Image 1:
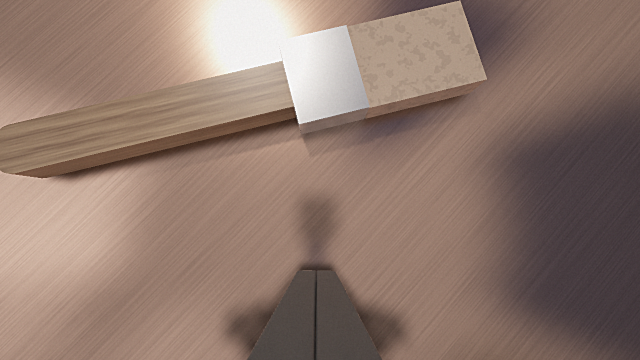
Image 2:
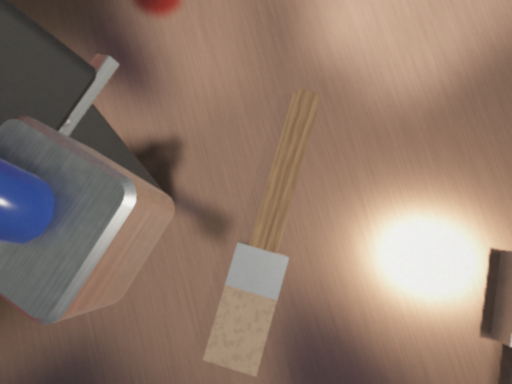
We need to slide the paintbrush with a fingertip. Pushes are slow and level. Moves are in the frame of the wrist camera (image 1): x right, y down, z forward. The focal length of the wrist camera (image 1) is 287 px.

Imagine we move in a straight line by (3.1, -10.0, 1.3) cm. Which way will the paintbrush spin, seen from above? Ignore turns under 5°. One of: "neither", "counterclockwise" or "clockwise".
counterclockwise

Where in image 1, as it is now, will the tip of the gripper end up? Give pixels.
(393, 17)

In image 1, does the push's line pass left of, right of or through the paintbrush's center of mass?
Right of it
